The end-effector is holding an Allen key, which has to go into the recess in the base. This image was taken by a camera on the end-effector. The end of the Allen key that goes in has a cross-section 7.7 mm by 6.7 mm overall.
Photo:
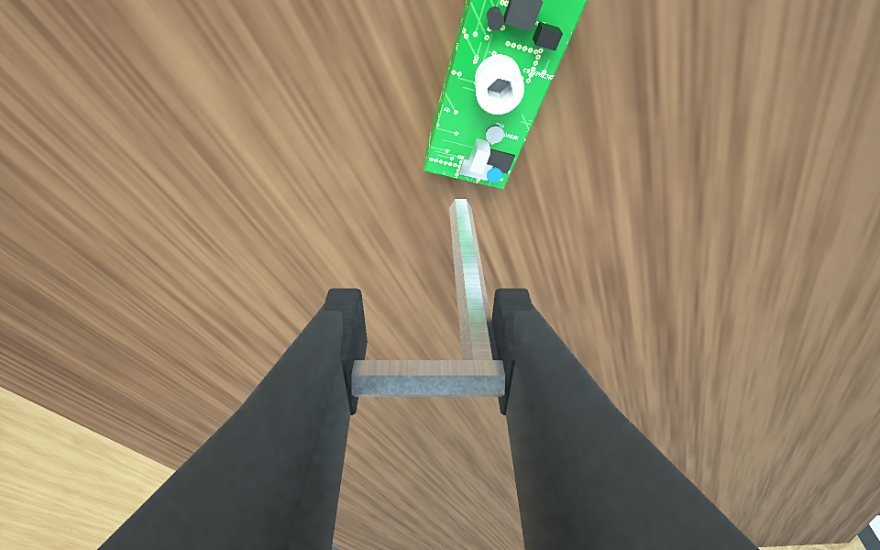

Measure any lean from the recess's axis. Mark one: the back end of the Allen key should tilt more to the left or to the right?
left
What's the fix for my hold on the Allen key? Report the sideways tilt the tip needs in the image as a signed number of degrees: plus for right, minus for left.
3°
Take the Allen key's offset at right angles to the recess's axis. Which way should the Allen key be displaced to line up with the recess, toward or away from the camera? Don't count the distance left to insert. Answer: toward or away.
toward
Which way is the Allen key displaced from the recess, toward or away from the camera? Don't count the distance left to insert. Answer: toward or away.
away
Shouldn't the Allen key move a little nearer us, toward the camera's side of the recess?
Yes
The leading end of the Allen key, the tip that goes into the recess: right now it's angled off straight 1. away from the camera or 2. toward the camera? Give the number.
1
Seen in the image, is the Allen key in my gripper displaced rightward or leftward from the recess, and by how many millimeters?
Leftward, 16 mm
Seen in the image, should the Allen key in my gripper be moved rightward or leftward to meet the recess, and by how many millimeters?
Rightward, 16 mm
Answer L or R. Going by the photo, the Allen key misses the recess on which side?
L
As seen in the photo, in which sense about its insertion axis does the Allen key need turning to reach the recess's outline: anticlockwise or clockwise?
clockwise
